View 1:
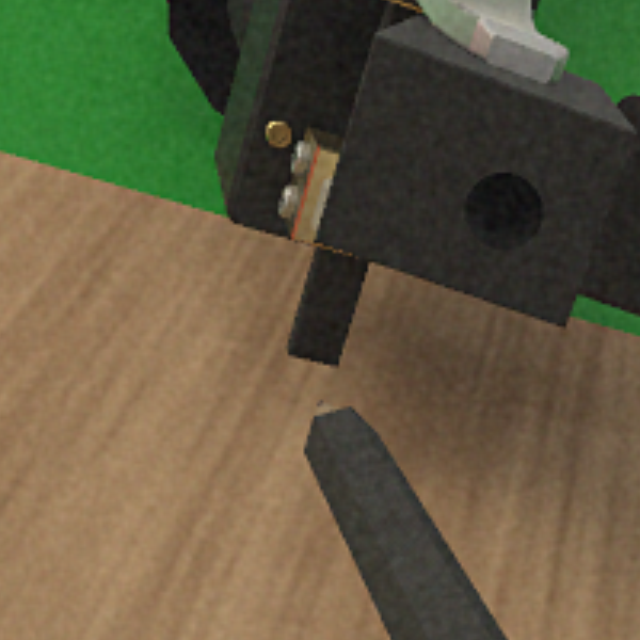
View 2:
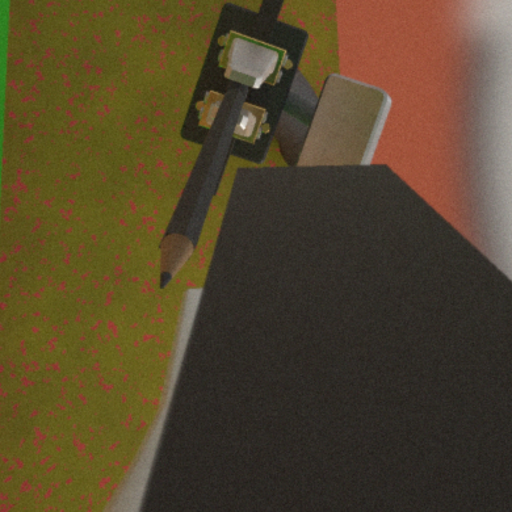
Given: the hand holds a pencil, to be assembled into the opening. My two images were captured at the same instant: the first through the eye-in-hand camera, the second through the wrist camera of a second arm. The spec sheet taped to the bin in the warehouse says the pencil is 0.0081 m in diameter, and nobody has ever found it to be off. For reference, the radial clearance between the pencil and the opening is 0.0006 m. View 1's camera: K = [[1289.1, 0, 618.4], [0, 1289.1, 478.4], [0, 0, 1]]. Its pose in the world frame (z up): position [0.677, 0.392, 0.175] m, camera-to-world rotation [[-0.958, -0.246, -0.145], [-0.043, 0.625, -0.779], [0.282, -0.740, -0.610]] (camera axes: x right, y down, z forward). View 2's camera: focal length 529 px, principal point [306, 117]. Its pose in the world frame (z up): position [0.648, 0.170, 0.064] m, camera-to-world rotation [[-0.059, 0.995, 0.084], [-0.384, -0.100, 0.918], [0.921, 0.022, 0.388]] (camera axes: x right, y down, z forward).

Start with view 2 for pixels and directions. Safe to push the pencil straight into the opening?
No. Swing the pencil's rear end 17° away from the camera, pivoting on its leading end. Shift the pencil 23.5 mm right and 18.9 mm toward the camera. Then push it straight in.
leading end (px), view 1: [320, 405]
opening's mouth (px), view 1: [504, 211]
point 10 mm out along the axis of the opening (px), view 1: [503, 227]
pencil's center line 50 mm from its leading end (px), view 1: [421, 590]
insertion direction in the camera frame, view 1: [-0.08, -0.36, 0.93]
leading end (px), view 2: [161, 287]
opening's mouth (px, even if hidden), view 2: [304, 232]
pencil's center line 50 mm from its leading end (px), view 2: [209, 163]
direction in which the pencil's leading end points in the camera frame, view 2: [-0.01, 0.40, -0.92]
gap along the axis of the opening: 10.3 mm
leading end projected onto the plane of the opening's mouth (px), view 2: [149, 313]
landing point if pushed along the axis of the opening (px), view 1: [331, 379]
